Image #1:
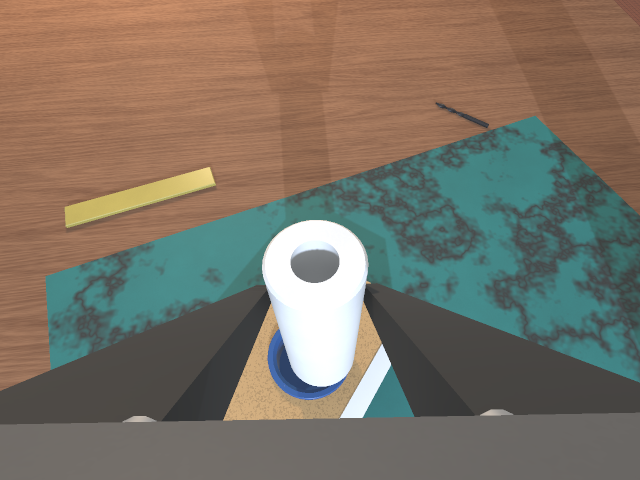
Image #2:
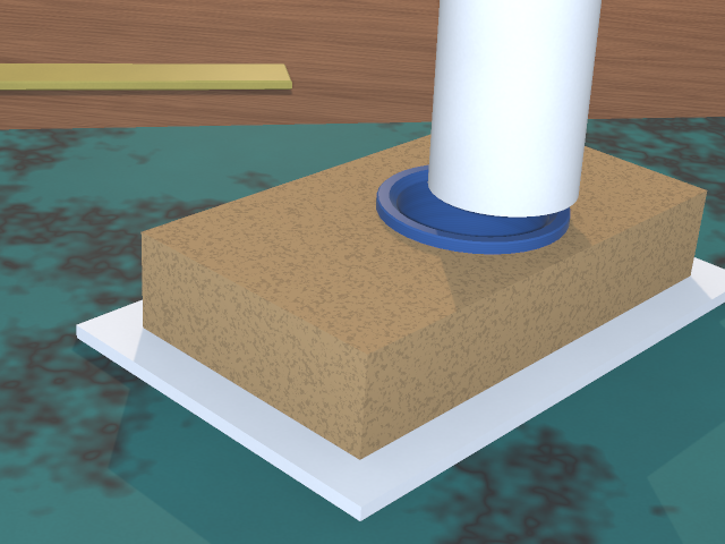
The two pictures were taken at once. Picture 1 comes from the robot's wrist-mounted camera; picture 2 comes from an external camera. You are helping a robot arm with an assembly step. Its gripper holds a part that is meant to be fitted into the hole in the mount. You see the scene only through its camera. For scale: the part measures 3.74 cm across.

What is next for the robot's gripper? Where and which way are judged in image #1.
Move the part 6.9 mm left and 0.6 mm to the far side. Then slide it straight in.
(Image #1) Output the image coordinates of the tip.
[321, 352]
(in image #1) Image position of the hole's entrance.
[309, 354]
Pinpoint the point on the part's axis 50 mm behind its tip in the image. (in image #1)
[319, 319]
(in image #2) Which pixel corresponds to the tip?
[503, 187]
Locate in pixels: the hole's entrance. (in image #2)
[473, 200]
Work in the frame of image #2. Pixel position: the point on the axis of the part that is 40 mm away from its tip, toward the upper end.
[517, 29]
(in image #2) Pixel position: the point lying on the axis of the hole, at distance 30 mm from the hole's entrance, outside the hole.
[485, 86]
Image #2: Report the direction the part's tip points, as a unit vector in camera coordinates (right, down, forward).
[-0.04, 0.90, 0.43]
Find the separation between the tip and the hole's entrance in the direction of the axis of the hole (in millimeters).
4.6 mm
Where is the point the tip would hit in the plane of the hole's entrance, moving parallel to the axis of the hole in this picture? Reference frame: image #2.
[501, 204]
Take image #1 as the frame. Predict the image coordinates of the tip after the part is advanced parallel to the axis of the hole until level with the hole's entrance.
[321, 354]
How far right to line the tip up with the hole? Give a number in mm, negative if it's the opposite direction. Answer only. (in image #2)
-6.9
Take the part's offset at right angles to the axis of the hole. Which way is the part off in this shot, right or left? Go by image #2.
It's off to the right.
